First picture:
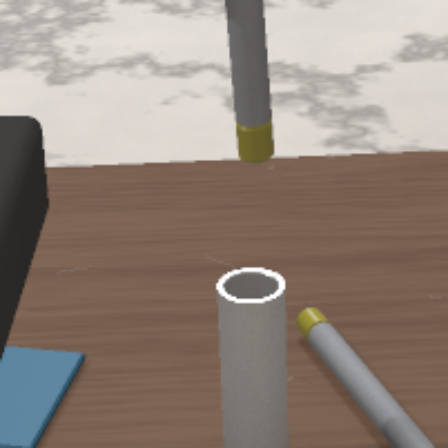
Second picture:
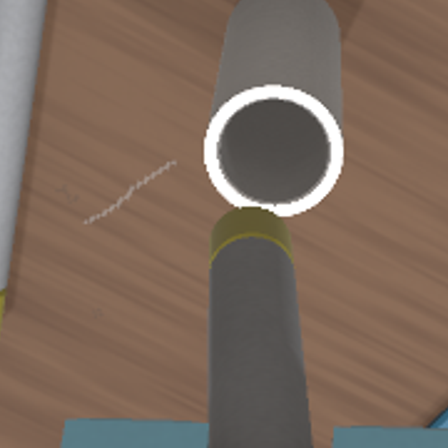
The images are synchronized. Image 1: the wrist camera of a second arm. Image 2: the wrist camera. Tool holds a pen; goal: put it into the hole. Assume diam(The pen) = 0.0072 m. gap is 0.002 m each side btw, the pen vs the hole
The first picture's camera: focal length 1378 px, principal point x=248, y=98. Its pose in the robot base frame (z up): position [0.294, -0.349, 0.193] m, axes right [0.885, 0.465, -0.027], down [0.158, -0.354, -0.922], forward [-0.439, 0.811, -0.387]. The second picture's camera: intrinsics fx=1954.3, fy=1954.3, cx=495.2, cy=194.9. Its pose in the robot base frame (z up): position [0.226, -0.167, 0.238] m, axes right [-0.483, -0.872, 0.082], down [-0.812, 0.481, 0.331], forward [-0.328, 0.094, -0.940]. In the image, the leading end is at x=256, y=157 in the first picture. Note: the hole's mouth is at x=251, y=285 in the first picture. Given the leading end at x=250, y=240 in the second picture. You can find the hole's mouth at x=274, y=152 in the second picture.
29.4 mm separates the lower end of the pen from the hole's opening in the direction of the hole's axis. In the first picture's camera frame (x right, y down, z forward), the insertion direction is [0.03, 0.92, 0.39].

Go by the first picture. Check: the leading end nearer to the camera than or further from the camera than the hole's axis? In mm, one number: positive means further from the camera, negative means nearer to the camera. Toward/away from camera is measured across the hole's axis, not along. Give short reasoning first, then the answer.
The first picture: leading end at x=256, y=157, hole at x=251, y=285
The second picture: leading end at x=250, y=240, hole at x=274, y=152
Let g be the gap along the axis, d the offset away from the first picture's camera, and s the offset to the right in the first picture
s ≈ 1.9 mm
In the first picture it looks 25.1 mm out along the axis: 0.86 g + 0.51 d = 25.1
In the second picture it looks 8.0 mm out along the axis: 0.31 g + 0.85 d - 0.42 s = 8.0
Solving: g = 29.4 mm, d = -0.4 mm
So: -0.4
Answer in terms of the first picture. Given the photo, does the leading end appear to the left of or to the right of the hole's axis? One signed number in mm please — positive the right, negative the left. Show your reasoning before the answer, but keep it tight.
Leading end at x=256, y=157, hole at x=251, y=285
Gap along the axis ≈ 29.4 mm
Pushed straight in, it lands at x=260, y=286
Its miss has a component of 9.0 px to the right
Scale that way ≈ 4.81 px/mm
Offset = 9.0 / 4.81 = 1.9 mm
So: 1.9
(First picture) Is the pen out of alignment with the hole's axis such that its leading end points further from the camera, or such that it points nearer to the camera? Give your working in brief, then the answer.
Leading end at x=256, y=157
30 mm back along its center line: x=245, y=17
If it were straight, that would be at x=252, y=15
The difference has a component of 1.4 px nearer to the camera
At about 1.74 px/mm, that's 1.4 / 1.74 = 0.8 mm
Its rear end leans asin(0.8 / 30) = 2° that way, so its leading end points further from the camera
So: Further
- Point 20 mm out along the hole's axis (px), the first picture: x=248, y=199
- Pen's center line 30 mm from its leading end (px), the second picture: x=257, y=383
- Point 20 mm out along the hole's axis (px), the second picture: x=268, y=218
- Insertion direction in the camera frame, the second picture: [-0.08, -0.33, 0.94]
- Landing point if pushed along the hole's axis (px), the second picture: x=260, y=139
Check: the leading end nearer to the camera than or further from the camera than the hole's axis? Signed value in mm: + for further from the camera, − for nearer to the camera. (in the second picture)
-1.3
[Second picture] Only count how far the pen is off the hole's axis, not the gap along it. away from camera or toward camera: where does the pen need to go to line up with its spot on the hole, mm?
away from camera, 1.3 mm
